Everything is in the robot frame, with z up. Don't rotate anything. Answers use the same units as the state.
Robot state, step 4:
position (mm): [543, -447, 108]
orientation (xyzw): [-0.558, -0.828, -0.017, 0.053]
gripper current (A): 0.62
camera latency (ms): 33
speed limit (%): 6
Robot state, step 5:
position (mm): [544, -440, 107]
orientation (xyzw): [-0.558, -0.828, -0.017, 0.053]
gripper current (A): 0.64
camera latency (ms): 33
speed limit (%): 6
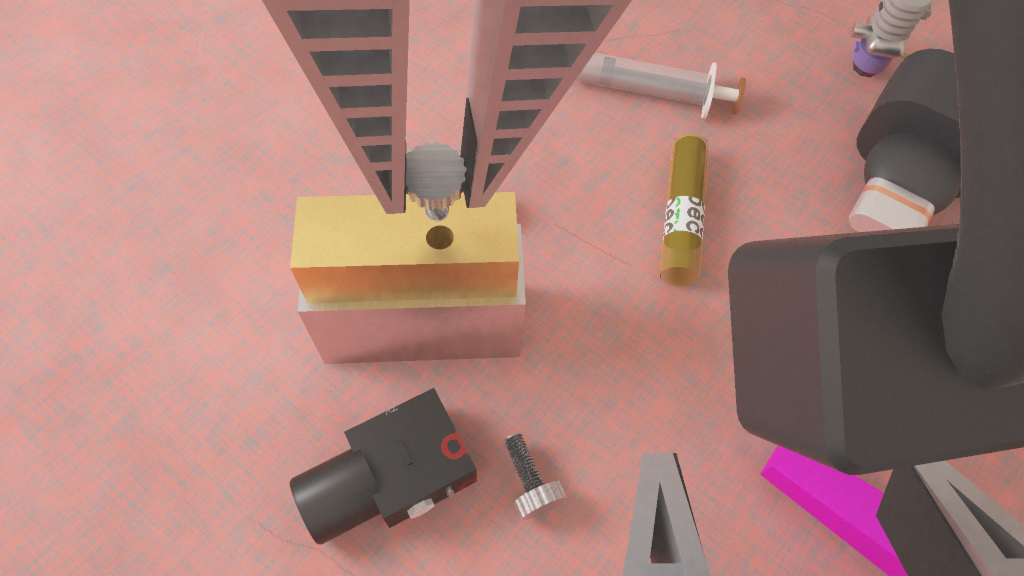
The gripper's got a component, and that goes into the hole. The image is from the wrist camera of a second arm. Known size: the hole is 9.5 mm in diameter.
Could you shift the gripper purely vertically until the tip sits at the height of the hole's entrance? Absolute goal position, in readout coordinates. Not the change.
[544, -440, 97]
